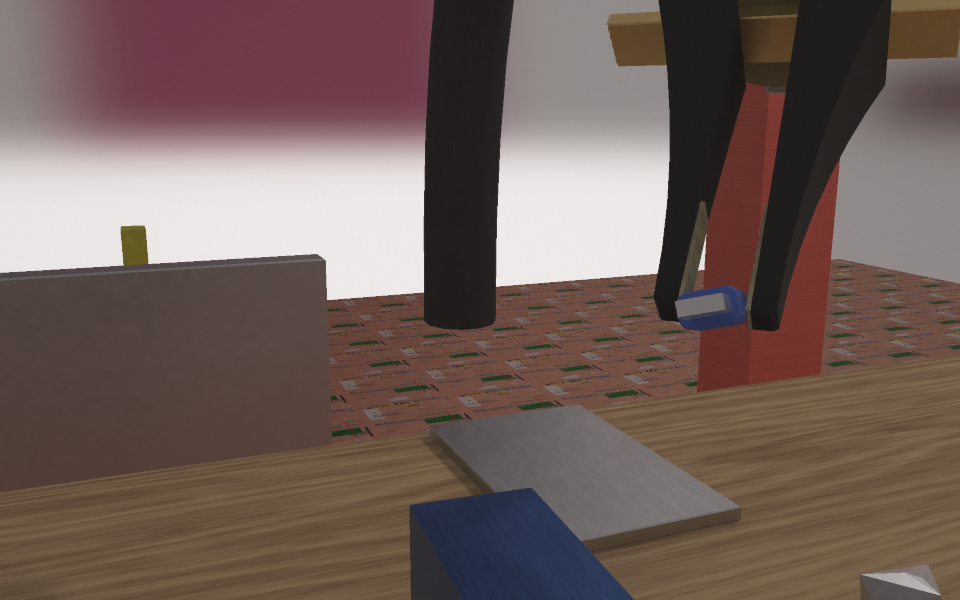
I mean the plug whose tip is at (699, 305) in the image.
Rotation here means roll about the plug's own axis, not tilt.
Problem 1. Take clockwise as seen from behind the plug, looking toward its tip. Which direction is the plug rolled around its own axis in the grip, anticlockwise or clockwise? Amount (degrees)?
clockwise, 15 deg
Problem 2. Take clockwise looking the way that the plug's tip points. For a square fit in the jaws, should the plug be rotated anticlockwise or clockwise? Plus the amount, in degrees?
anticlockwise, 15 deg
